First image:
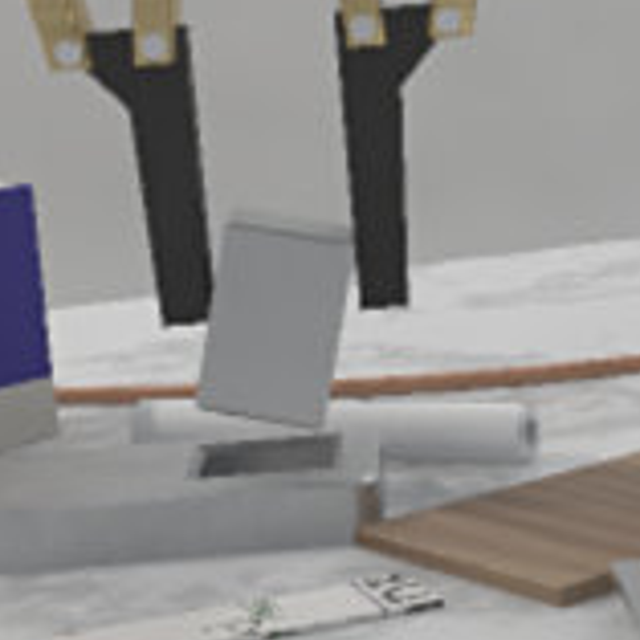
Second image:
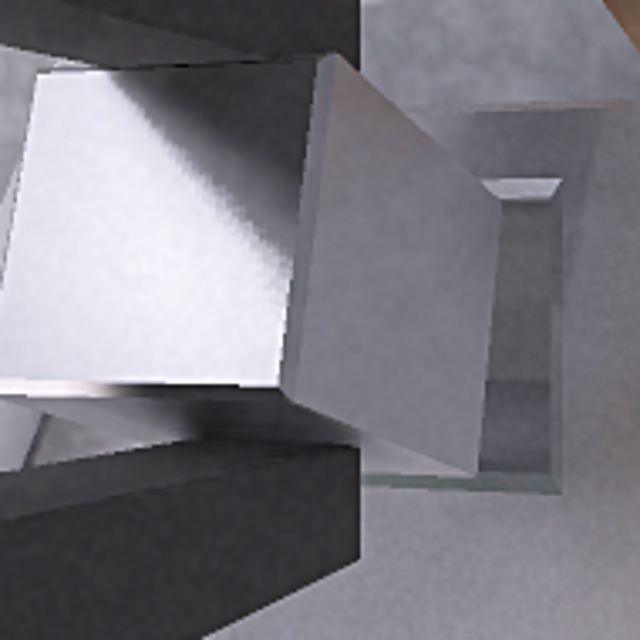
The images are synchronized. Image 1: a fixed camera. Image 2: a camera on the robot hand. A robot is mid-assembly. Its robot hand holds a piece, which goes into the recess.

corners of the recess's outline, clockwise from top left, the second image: (293, 200), (545, 196), (545, 476), (293, 466)
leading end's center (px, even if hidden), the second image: (365, 337)
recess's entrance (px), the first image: (266, 455)
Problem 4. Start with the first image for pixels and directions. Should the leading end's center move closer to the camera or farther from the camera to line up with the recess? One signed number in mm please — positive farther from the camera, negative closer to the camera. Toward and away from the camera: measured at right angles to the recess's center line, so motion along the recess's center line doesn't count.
-1
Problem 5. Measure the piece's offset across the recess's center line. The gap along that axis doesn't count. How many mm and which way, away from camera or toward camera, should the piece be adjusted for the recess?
1 mm toward the camera.
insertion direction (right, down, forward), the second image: [0.32, 0.00, 0.95]
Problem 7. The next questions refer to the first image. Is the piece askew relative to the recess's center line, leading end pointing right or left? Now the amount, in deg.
left, 14.8 deg
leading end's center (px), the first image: (262, 407)
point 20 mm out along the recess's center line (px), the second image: (315, 343)
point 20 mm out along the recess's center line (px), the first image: (256, 349)
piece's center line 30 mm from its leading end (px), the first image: (289, 248)
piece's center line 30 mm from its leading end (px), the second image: (186, 240)
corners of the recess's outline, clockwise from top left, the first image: (204, 446), (334, 435), (331, 465), (193, 477)
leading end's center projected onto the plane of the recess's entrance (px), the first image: (266, 454)
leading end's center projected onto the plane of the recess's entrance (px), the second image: (407, 334)
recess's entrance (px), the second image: (416, 334)
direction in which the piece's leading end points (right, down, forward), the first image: [-0.17, 0.98, 0.14]
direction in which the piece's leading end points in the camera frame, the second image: [0.31, 0.26, 0.92]
